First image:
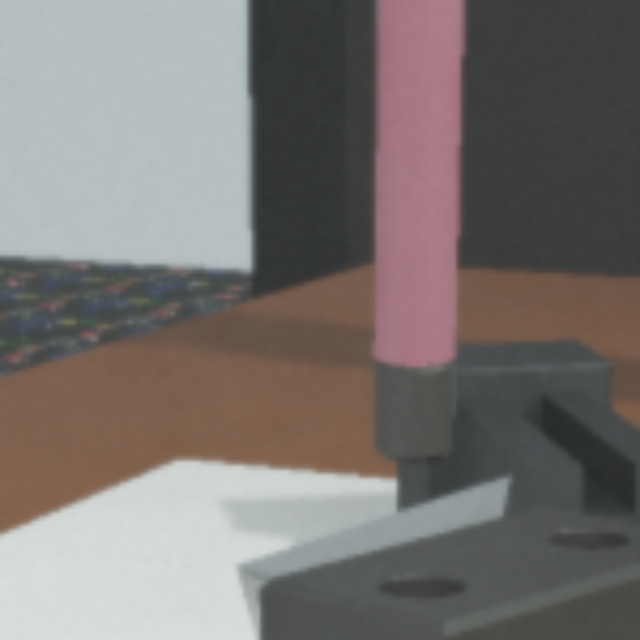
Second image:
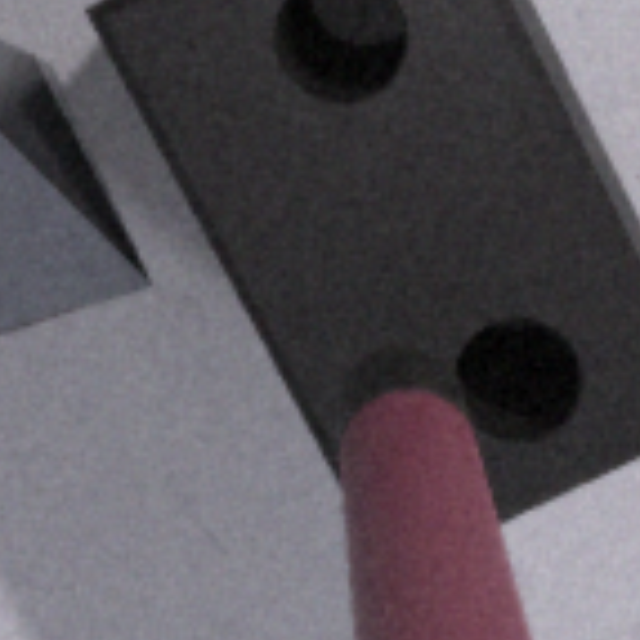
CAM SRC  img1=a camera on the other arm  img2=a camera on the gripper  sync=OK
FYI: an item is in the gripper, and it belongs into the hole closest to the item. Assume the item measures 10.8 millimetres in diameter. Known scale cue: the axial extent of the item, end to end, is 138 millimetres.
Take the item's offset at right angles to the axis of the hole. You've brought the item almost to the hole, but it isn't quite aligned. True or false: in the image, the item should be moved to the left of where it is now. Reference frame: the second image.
False
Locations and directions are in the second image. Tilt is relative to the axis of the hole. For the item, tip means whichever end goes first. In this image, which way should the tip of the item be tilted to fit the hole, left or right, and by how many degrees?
Right, 5 degrees
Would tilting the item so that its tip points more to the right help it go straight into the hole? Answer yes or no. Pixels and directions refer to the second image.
yes
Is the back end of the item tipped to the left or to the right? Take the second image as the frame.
right
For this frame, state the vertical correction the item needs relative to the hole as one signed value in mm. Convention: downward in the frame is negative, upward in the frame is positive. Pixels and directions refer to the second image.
-2.4 mm
